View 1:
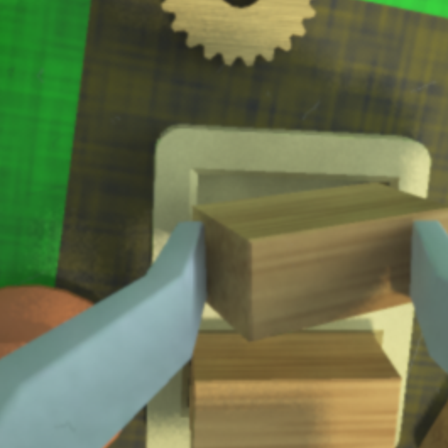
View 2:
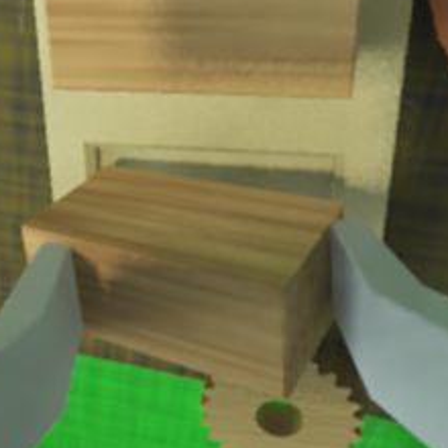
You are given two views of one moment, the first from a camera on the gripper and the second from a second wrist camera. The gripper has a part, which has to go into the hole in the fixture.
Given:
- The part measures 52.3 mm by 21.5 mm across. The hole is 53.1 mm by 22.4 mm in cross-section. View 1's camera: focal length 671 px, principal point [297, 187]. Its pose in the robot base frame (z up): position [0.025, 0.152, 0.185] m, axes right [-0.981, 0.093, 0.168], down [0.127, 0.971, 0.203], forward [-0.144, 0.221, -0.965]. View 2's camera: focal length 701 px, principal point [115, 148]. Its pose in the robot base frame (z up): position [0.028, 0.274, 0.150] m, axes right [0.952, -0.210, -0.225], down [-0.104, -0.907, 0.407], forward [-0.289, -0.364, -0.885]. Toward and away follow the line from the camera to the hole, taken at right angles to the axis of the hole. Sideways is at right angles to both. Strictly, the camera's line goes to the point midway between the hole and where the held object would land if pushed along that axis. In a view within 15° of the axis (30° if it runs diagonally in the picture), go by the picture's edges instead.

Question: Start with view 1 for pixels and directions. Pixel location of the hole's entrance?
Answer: [294, 220]

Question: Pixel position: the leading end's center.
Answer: [289, 233]

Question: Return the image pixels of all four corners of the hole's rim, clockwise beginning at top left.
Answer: [198, 175], [392, 183], [384, 261], [194, 257]

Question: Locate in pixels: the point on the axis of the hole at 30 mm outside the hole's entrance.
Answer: [316, 252]

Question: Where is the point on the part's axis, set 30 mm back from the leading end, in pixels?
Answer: [357, 269]

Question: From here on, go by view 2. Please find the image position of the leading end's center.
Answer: [218, 227]

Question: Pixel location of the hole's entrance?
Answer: [208, 200]

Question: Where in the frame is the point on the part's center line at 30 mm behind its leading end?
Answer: [144, 304]

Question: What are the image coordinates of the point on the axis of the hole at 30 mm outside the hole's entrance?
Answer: [191, 276]

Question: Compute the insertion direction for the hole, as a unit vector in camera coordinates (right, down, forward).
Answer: [0.22, -0.41, 0.89]

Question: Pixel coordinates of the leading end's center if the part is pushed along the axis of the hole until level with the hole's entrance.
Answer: [223, 199]

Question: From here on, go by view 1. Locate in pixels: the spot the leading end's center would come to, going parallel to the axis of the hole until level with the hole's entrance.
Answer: [282, 221]

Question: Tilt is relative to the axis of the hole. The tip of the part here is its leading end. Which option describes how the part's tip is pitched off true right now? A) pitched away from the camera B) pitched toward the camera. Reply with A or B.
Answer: B

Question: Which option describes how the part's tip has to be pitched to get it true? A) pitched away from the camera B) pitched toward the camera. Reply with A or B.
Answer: A

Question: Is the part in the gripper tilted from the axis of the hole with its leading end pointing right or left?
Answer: Left

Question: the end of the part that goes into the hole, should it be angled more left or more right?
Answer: right

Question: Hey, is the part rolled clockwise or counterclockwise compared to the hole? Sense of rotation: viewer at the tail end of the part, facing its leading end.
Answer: Counterclockwise

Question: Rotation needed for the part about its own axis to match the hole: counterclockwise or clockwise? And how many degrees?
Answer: Clockwise, 4.3°

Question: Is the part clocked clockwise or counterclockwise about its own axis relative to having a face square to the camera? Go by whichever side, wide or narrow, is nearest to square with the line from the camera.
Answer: Counterclockwise

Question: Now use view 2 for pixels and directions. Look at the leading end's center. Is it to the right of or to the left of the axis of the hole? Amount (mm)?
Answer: Right, 3 mm

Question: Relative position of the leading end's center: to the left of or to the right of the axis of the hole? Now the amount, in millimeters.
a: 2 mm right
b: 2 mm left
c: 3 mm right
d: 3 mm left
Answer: c
